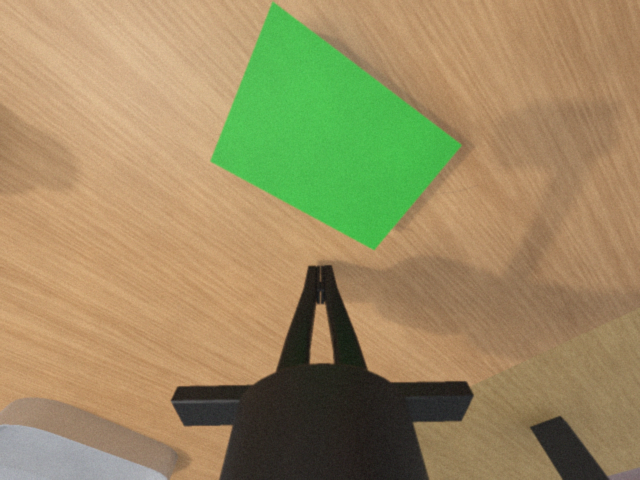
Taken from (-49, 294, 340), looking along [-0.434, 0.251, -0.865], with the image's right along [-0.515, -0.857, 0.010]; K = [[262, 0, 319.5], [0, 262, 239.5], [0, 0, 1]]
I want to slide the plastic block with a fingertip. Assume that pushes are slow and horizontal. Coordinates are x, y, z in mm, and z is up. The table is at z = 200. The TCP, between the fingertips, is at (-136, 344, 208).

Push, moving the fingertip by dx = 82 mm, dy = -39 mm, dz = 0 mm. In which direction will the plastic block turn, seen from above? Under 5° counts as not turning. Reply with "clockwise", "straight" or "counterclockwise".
clockwise

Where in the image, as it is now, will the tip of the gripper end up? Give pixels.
(300, 112)

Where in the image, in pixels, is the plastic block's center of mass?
(332, 145)
